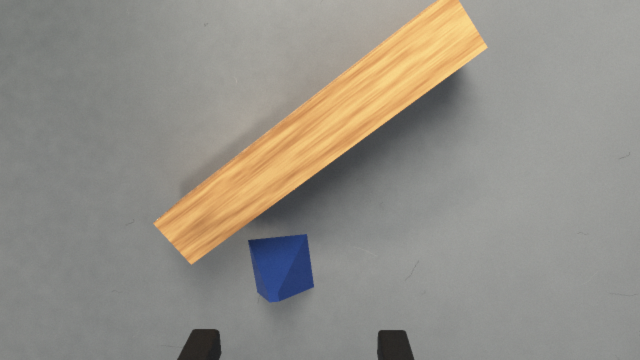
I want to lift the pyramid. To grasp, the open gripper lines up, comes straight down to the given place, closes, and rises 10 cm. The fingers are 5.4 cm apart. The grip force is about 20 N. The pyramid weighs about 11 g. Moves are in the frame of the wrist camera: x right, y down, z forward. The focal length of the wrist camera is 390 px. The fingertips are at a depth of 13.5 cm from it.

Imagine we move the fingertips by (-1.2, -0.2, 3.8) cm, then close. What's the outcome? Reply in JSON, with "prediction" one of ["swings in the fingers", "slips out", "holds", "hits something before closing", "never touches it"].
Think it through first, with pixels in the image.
Open fingertips: (216, 300) and (337, 301)
Their height above the table: 3.5 cm
Way in: clear.
Between the pads: nothing. They close 0.3 cm short of it.
Answer: {"prediction": "never touches it"}

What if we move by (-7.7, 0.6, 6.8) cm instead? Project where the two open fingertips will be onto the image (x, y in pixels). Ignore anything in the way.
(106, 299) and (209, 299)
